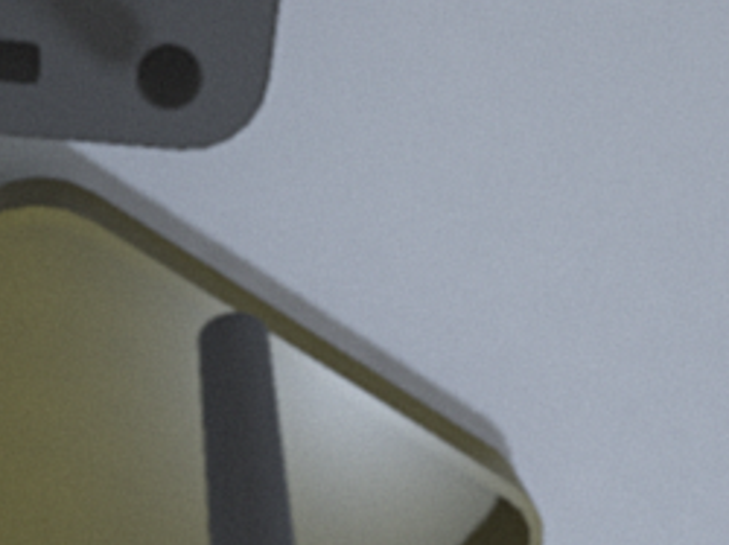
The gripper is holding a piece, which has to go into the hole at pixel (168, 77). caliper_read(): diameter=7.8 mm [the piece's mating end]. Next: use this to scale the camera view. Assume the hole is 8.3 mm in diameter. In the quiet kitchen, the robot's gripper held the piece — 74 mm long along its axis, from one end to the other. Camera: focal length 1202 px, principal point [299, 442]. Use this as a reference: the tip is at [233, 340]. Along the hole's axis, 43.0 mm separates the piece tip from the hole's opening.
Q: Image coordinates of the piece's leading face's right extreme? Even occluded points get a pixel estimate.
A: [269, 336]

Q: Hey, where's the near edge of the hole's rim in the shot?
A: [163, 45]

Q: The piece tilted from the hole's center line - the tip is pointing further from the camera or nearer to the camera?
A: Nearer

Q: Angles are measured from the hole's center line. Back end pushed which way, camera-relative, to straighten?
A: Toward the camera.

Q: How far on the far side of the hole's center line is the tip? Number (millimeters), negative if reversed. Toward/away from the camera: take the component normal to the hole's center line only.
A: 14.6

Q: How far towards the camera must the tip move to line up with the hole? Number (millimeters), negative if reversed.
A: 14.6

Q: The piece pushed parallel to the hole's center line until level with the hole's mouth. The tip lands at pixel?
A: [205, 179]

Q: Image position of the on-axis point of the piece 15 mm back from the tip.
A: [242, 437]

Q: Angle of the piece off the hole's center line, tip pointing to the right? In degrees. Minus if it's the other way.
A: 3

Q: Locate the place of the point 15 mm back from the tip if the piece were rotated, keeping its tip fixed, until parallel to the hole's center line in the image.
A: [247, 419]

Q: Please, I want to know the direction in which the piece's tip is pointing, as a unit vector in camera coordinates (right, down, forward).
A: [-0.10, -0.69, 0.72]

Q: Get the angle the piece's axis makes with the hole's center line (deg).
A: 9
